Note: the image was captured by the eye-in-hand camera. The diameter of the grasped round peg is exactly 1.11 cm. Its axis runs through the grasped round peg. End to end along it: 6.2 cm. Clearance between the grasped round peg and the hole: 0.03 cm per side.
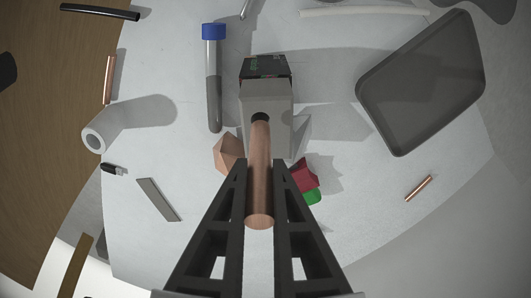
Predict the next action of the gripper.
It's lined up and straight, so push it straight in.
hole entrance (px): (260, 120)
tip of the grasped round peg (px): (260, 128)
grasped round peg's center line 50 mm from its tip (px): (259, 197)
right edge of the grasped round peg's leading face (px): (270, 128)
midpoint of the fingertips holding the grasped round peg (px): (259, 166)
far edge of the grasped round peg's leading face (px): (260, 136)
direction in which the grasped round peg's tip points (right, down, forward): [0.00, -0.62, 0.78]
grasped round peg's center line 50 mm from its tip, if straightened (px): (259, 197)
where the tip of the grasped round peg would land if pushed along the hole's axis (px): (260, 120)
